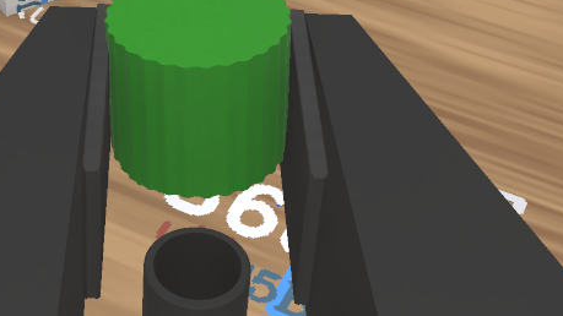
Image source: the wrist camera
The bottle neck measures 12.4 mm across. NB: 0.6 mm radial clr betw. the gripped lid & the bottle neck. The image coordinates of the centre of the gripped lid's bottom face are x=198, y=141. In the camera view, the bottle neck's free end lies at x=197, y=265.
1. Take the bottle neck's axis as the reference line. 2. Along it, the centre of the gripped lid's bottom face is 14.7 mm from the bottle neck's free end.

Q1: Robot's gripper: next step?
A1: Tilt the gripped lid's top 3° to the right and 5° toward the viewer, pivoting on its leading end. Move the gripped lid 0.7 mm to the right and 5.1 mm toward the viewer. Then guide it straight on.
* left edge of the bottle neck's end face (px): x=143, y=261
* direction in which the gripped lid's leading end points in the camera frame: [0.03, 0.86, 0.51]
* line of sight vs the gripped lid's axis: 52°
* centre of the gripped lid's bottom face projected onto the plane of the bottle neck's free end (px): x=193, y=232
